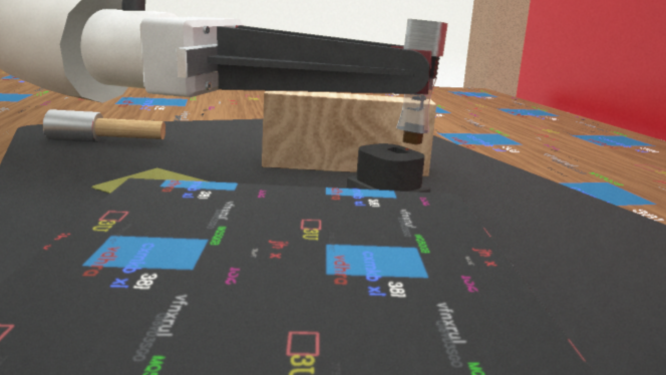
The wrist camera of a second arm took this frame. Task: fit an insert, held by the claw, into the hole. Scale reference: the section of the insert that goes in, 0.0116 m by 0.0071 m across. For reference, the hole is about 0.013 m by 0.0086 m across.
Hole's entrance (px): (397, 150)
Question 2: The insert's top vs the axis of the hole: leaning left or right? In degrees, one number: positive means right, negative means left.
+2
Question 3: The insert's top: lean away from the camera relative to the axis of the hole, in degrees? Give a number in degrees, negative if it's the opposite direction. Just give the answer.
+2
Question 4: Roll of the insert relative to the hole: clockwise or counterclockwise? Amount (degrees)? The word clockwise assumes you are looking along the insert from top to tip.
Counterclockwise, 30 deg
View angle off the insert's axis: 79 deg
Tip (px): (411, 142)
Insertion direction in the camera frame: [-0.08, 0.97, 0.23]
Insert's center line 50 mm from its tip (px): (423, 54)
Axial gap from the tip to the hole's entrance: 2.1 mm
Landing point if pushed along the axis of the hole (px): (410, 146)
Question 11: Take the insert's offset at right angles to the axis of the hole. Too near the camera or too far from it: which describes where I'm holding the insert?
Too far from it.
